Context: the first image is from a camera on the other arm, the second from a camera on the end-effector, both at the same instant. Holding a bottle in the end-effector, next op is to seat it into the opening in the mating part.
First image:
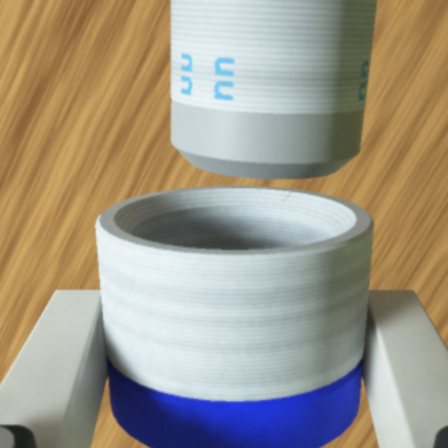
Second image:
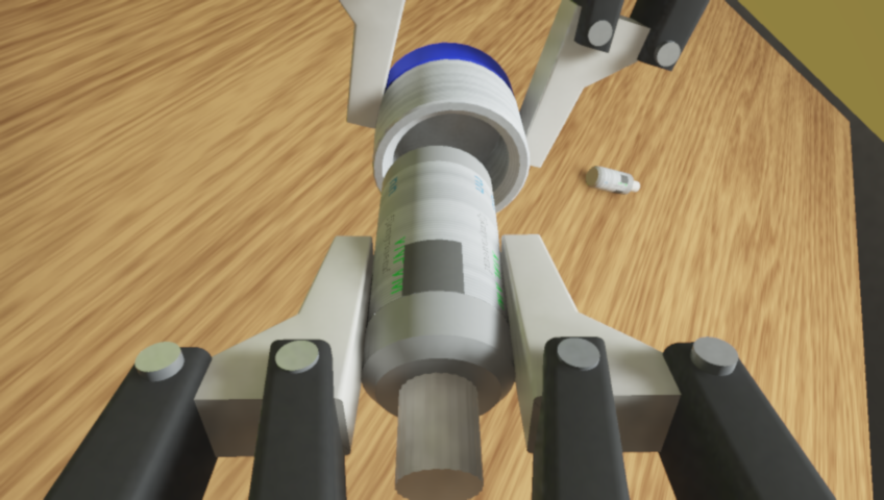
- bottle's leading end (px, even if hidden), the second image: [436, 185]
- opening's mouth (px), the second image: [451, 170]
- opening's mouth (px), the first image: [234, 214]

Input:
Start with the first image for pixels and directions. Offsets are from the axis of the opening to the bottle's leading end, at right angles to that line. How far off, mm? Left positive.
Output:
-3.3 mm
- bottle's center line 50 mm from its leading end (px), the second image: [438, 434]

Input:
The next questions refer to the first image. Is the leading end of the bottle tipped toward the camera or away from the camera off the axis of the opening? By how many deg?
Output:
away, 1°

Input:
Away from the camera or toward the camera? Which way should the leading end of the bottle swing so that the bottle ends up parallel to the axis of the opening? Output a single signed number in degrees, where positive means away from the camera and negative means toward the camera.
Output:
-1
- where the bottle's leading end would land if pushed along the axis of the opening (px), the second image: [435, 167]

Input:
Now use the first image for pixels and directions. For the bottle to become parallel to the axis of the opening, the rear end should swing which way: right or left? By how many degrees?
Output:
left, 2°

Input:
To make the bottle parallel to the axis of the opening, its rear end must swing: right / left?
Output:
left
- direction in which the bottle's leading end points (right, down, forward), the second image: [-0.01, -0.70, 0.71]
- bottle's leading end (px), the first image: [264, 163]
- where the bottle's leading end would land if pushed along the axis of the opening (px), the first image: [263, 214]
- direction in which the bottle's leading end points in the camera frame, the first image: [-0.04, 0.91, 0.41]
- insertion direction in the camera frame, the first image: [0.00, 0.92, 0.40]
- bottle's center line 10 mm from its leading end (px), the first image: [269, 66]

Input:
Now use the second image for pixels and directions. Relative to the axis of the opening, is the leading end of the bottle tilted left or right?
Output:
right

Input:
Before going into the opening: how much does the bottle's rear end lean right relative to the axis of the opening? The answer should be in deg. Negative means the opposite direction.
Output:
-2
